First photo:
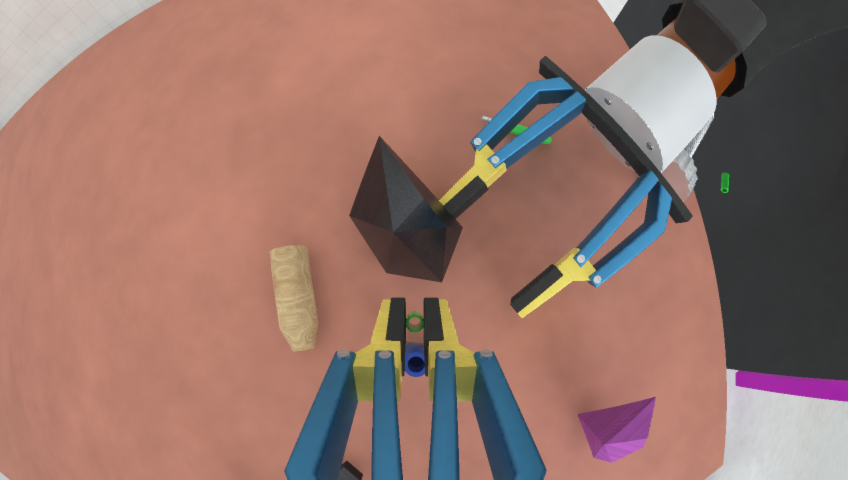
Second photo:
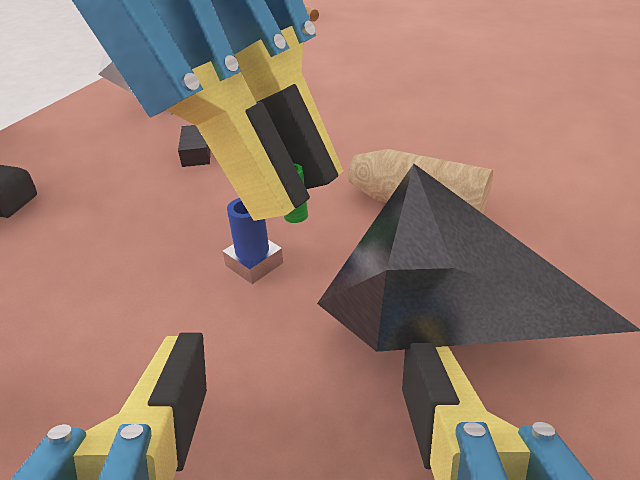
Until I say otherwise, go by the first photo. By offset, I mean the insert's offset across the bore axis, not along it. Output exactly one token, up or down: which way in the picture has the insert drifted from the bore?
up

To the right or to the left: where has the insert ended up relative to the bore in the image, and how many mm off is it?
To the left, 0.7 mm

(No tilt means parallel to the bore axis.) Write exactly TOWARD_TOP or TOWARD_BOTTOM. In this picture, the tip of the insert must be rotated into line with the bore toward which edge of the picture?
TOWARD_BOTTOM

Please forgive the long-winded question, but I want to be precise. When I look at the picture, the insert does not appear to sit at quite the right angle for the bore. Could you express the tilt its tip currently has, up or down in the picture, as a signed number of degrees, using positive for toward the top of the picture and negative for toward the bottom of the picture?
+3.3°
